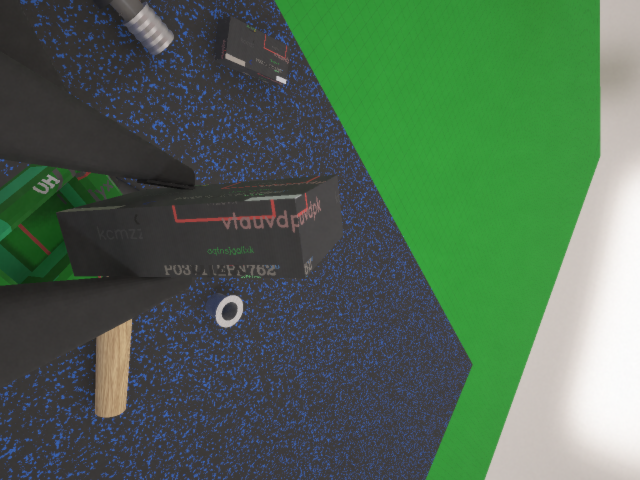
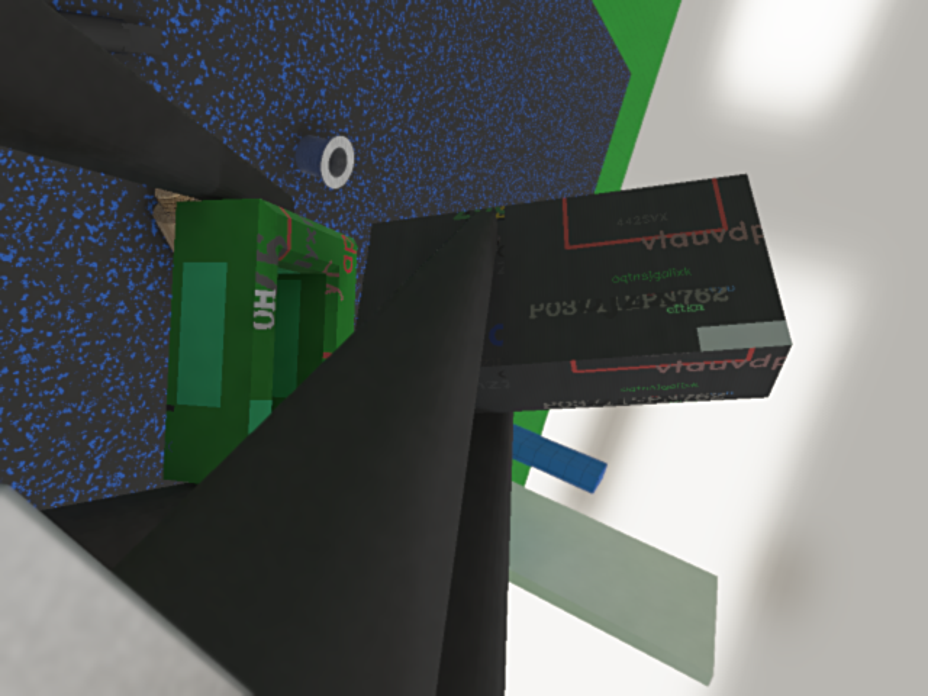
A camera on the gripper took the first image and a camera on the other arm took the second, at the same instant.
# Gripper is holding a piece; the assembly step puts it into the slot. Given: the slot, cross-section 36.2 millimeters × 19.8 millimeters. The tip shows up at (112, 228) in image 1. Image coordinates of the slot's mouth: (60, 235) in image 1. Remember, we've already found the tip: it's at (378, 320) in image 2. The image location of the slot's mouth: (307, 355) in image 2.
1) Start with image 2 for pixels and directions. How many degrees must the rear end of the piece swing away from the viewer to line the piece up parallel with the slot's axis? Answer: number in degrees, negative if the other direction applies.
-3
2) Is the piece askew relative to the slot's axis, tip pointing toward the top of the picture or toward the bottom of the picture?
Down
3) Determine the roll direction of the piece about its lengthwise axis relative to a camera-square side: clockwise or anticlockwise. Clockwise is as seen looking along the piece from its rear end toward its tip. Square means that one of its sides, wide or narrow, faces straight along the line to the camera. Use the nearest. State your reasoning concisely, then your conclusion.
Across its tip, its midline runs from (367, 399) to (387, 252)
Square to the camera, that would run from (386, 405) to (369, 233)
So it's rolled about 34° clockwise
Answer: Clockwise
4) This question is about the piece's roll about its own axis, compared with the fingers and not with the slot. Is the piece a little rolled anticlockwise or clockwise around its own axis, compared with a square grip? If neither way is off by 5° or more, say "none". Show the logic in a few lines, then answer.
Across its tip, its midline runs from (367, 399) to (387, 252)
Square in the fingers, that would run from (357, 383) to (395, 268)
So it's rolled about 17° anticlockwise
Answer: Anticlockwise
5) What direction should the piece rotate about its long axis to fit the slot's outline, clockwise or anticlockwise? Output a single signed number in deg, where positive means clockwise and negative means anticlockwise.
-28
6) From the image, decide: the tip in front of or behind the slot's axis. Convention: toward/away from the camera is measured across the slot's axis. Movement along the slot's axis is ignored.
Behind
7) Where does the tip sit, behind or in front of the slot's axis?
Behind
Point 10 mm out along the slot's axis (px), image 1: (80, 235)
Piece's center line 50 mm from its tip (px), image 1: (250, 222)
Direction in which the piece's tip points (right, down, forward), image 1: [-0.95, 0.03, 0.32]
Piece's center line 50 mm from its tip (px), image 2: (630, 296)
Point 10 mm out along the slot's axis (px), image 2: (352, 357)
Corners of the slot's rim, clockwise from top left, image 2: (284, 258), (334, 273), (327, 437), (275, 451)
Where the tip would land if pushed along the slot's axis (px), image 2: (319, 318)
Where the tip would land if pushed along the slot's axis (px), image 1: (84, 227)
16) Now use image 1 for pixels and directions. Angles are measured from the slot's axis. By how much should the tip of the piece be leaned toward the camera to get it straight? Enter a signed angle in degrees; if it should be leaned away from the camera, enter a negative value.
-6°
